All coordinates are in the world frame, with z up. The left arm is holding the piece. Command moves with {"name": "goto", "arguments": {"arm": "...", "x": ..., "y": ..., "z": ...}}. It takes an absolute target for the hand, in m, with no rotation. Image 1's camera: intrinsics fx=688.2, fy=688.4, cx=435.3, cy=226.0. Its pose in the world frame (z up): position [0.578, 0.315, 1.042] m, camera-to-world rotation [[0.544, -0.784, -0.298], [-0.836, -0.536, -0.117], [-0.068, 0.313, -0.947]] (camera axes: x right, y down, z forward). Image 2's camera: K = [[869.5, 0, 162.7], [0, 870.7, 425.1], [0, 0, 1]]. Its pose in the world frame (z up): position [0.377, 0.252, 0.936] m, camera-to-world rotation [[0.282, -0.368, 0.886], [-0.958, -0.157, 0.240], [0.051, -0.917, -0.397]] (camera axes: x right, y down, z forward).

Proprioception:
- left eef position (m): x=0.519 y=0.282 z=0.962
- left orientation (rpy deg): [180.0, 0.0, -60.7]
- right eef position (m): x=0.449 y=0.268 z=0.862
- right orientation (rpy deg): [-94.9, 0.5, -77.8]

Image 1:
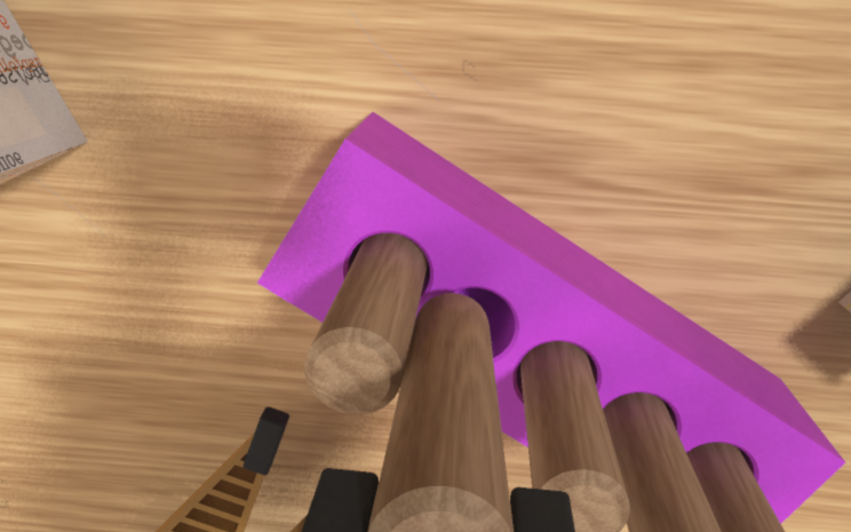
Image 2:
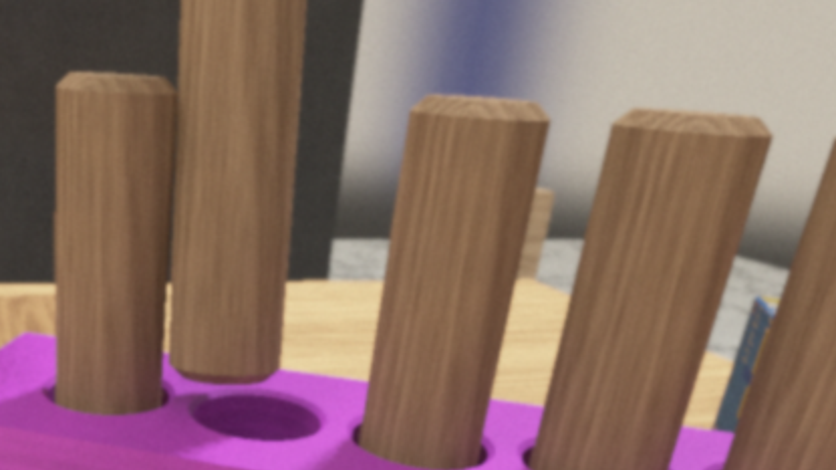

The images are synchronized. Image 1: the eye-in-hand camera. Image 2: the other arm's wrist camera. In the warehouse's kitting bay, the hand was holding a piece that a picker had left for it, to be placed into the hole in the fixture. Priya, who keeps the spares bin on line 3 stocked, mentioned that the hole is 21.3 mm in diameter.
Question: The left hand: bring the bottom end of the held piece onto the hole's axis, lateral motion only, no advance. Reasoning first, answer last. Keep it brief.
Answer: Now at x=0.519 y=0.282 z=0.962
Move by x=0.001 y=-0.006 z=0.000
x: 0.519 + 0.001 = 0.520
y: 0.282 - 0.006 = 0.276
z: 0.962 + 0.000 = 0.962
So: {"name": "goto", "arguments": {"arm": "left", "x": 0.520, "y": 0.276, "z": 0.962}}
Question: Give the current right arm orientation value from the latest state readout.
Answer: [-94.9, 0.5, -77.8]
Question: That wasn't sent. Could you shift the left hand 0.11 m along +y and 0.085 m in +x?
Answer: {"name": "goto", "arguments": {"arm": "left", "x": 0.604, "y": 0.392, "z": 0.962}}
